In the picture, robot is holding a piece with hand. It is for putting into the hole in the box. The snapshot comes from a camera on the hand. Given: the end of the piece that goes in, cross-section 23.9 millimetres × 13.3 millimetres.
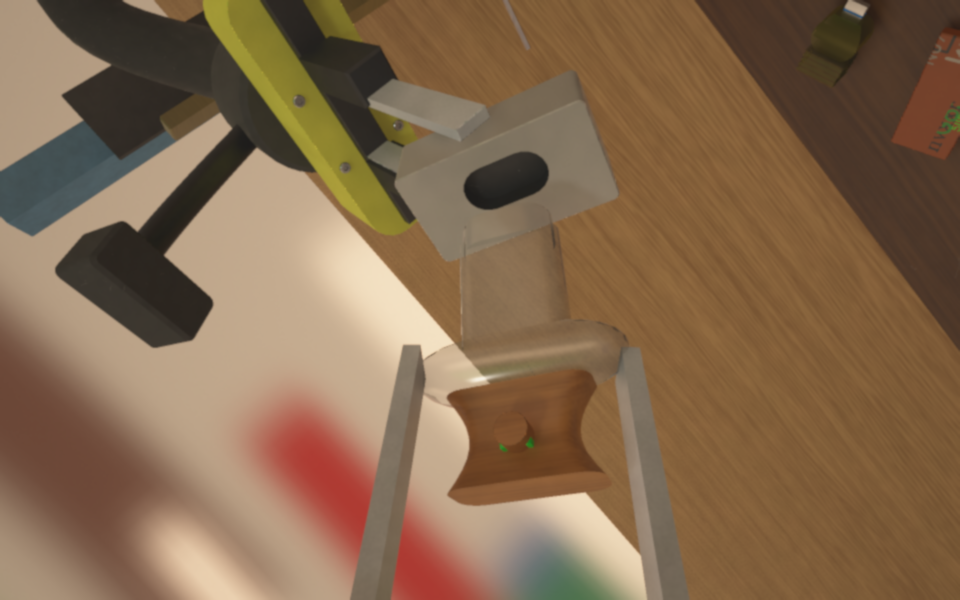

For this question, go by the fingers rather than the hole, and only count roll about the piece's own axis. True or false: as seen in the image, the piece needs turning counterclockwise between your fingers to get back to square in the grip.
False

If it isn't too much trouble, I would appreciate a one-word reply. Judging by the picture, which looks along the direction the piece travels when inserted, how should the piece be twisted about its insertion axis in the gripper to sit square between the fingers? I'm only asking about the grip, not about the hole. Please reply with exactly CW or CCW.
CW

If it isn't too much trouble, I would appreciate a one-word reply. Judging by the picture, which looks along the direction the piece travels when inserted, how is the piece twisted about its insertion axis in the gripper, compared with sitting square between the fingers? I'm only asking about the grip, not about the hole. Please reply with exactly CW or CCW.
CCW

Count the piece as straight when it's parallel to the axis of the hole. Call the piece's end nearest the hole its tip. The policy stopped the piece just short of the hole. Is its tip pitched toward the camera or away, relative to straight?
Its tip is pitched toward the camera.

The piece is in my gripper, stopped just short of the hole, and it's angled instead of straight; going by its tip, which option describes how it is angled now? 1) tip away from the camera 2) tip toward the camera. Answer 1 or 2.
2

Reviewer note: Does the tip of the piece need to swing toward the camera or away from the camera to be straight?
The tip needs to swing 15° away from the camera.

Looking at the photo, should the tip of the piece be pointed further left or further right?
It should be pointed further right.

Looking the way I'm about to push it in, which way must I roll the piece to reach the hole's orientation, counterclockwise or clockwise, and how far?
Counterclockwise, 6°.

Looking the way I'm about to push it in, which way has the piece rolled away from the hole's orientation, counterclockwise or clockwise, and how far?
Clockwise, 6°.

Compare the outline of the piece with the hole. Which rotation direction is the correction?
Counterclockwise

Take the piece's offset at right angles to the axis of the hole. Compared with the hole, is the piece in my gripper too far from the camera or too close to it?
It's too far from the camera.

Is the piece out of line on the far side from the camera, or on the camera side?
On the far side from the camera, 3.6 mm.
